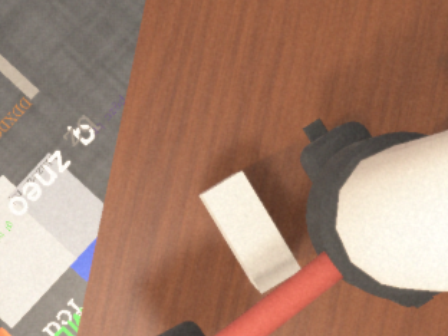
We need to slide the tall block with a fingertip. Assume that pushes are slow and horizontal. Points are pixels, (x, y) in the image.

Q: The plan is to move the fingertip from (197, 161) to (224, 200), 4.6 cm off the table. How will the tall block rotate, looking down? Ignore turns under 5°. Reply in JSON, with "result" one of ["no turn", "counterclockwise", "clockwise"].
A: {"result": "no turn"}
